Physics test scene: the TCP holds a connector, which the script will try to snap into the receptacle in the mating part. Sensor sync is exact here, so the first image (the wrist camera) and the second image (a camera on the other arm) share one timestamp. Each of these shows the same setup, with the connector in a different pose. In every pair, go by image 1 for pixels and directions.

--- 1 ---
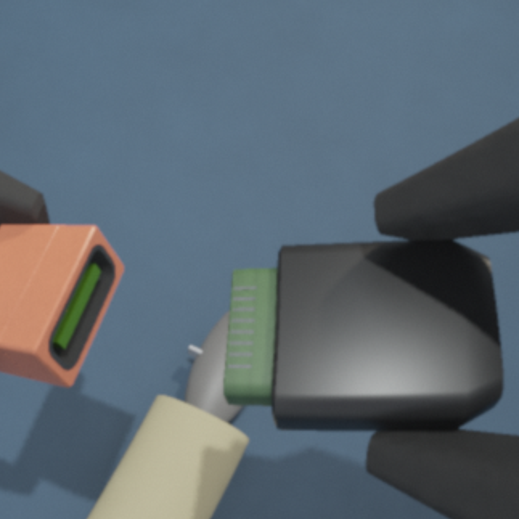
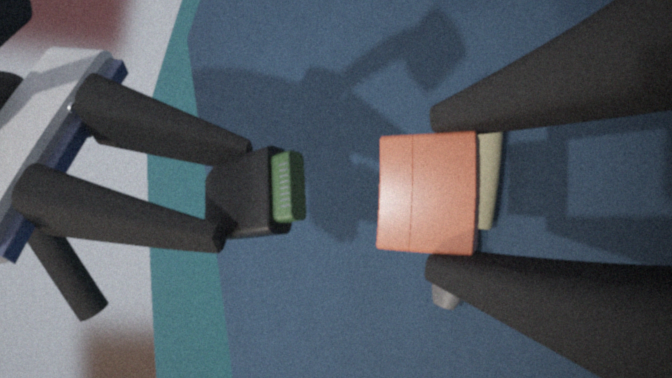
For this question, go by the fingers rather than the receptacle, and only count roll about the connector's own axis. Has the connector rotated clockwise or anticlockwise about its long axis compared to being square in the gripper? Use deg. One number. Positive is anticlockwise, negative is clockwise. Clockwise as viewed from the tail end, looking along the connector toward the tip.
-24
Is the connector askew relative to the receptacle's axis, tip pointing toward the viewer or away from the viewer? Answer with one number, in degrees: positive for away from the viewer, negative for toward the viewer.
-12
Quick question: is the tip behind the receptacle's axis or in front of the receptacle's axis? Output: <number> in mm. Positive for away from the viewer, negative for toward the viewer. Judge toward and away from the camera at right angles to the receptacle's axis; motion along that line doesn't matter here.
+0.5

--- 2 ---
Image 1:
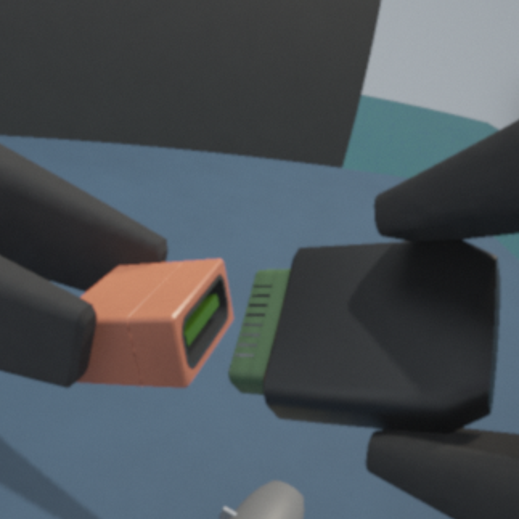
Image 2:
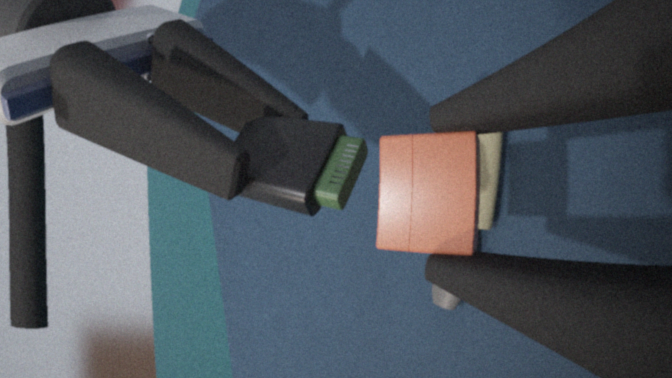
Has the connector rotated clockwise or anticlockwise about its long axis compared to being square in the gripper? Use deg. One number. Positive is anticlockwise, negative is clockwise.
-28
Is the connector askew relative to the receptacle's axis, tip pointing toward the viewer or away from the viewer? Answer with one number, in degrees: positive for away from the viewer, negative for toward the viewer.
+10
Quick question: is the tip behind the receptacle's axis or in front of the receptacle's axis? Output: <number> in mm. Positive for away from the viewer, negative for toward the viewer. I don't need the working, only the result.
-4.3

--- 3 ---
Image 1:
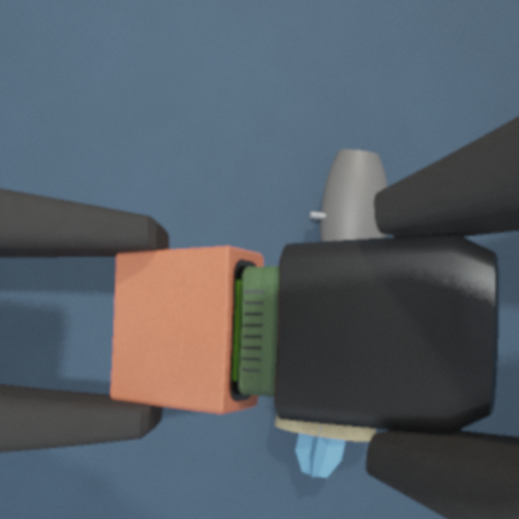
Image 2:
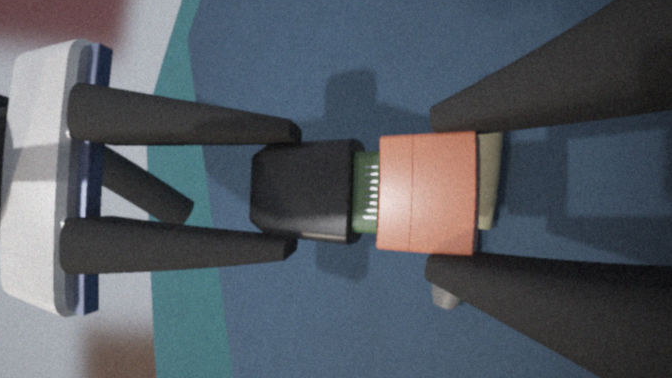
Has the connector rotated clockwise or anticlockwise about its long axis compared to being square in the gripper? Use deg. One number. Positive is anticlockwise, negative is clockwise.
0
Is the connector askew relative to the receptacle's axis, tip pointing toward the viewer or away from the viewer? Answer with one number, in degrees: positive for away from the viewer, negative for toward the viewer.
0
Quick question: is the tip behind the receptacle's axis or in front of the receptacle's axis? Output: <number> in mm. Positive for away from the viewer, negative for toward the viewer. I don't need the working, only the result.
0.0

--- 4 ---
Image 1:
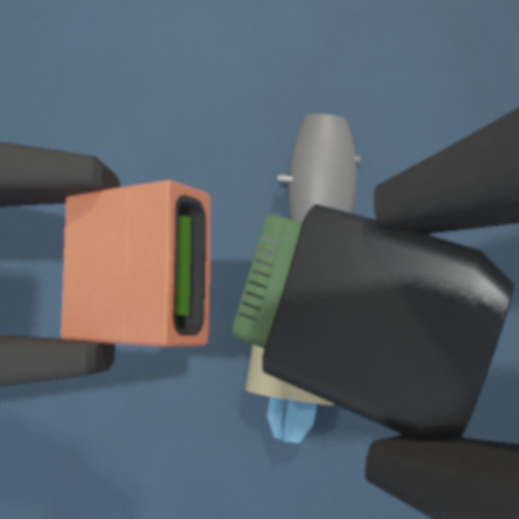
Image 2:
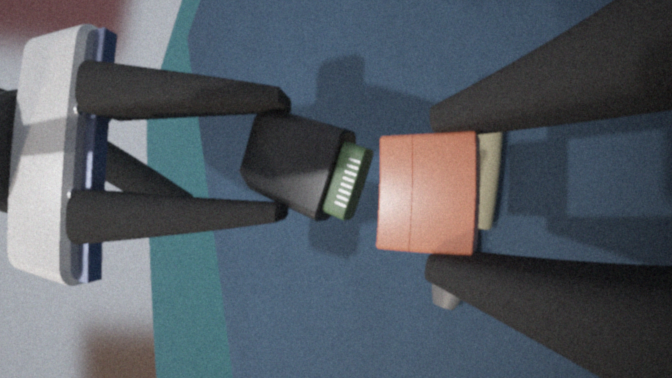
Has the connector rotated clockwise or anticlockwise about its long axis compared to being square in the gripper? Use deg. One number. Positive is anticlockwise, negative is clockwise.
0
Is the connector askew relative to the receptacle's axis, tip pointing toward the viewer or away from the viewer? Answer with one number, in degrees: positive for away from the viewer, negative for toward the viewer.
+1
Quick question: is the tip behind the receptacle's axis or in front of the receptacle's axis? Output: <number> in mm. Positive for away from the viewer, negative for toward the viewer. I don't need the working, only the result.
+5.1

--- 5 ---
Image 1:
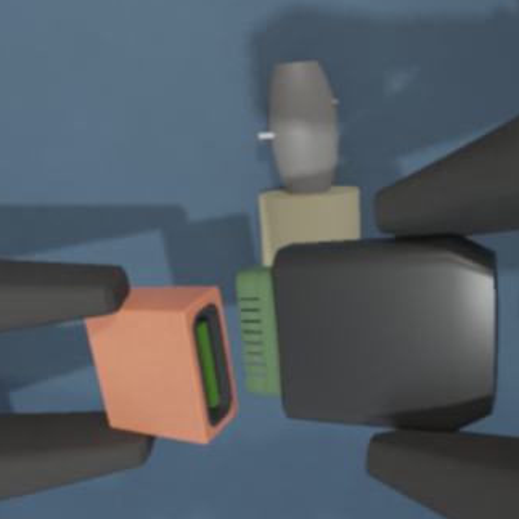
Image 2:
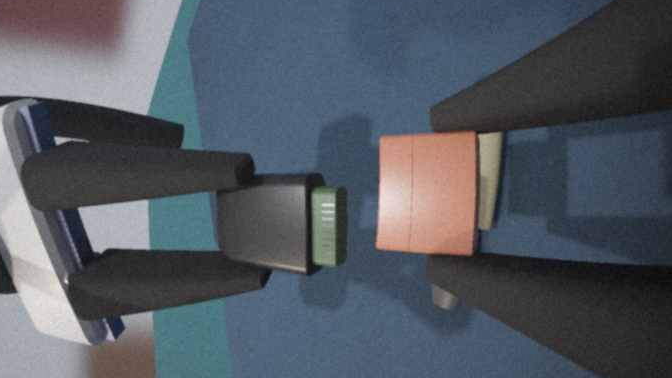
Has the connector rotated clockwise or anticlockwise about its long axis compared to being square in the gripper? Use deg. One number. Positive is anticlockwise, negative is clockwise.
+16
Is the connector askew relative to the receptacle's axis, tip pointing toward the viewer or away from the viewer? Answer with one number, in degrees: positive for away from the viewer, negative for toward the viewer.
0
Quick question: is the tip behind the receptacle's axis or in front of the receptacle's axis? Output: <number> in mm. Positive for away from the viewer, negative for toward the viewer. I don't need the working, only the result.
-7.4

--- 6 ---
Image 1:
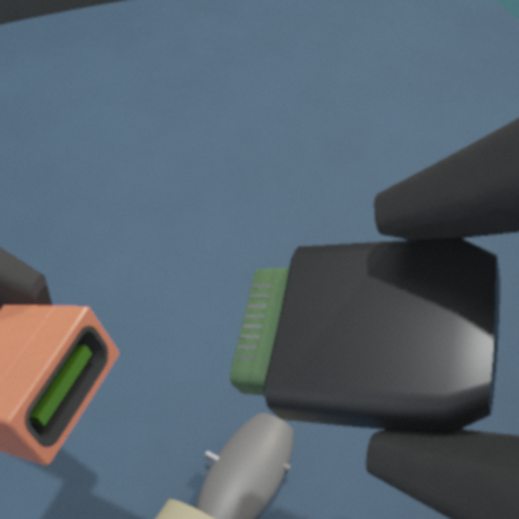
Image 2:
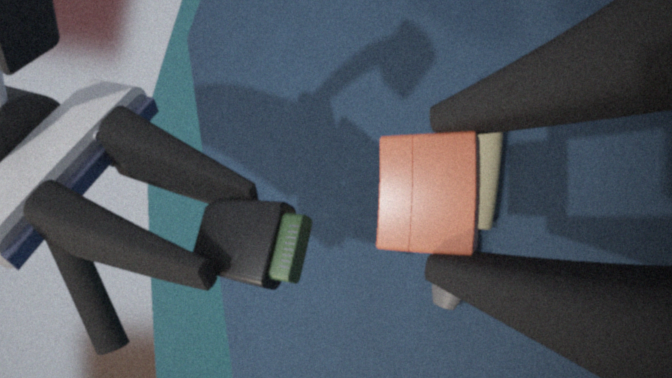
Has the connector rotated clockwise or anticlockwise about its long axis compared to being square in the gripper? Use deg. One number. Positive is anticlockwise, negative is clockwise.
-24
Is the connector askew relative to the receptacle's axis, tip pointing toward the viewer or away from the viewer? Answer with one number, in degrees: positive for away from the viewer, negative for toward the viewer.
0
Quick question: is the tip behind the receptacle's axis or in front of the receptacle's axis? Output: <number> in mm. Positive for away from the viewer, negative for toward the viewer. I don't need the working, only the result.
+14.1
